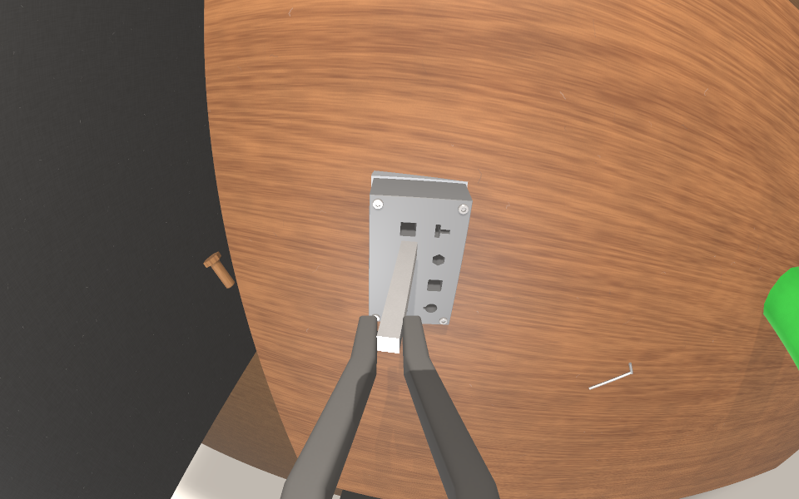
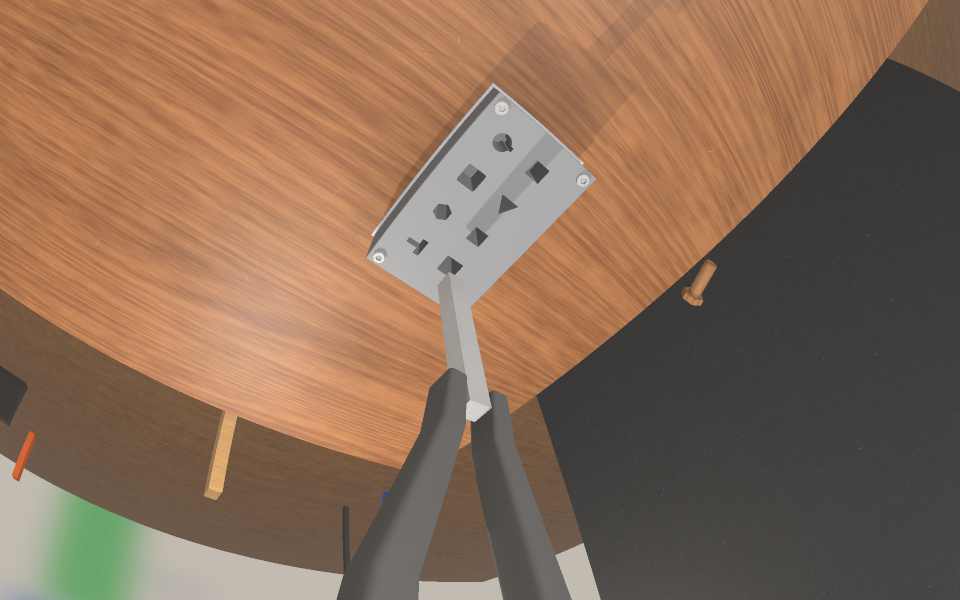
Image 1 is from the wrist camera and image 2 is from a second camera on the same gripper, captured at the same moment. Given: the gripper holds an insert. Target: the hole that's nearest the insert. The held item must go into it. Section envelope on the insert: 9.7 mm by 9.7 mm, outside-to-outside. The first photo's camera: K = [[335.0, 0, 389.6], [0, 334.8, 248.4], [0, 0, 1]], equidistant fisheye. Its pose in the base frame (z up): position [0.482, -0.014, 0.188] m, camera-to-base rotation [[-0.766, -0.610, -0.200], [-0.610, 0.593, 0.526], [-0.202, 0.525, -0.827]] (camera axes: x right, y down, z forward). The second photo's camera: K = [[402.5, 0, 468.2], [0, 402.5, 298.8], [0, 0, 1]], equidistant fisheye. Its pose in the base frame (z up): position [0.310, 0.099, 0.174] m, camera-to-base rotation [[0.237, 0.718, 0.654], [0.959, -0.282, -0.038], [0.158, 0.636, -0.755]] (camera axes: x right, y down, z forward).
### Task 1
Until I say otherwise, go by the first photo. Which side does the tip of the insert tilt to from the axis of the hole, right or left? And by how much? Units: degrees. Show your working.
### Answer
Tip at [409, 248]
50 mm back along its center line: [397, 302]
If it were straight, that would be at [409, 303]
The difference has a component of 12.2 px left
At about 2.05 px/mm, that's 12.2 / 2.05 = 6.0 mm
Its back end leans asin(6.0 / 50) = 7° that way, so its tip points right
=> right, 7°
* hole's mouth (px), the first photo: [408, 229]
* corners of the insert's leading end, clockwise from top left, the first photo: [401, 240], [417, 242], [416, 255], [401, 254]
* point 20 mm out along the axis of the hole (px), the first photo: [408, 245]
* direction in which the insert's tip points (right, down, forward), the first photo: [0.16, -0.54, 0.83]
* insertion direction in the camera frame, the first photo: [0.04, -0.54, 0.84]
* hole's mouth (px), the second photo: [449, 267]
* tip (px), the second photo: [451, 282]
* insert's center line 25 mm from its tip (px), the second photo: [456, 315]
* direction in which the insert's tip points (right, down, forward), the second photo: [-0.13, -0.61, 0.78]
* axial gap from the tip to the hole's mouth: 19.4 mm
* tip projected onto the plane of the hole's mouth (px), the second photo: [451, 263]
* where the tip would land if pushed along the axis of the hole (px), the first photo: [409, 232]
